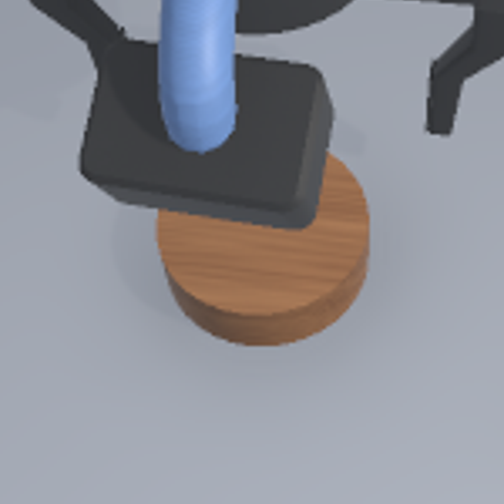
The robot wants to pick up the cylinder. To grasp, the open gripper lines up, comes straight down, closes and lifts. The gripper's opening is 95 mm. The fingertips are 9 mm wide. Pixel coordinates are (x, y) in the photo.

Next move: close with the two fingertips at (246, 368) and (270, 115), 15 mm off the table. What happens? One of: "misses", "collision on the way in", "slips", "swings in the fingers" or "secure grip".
secure grip
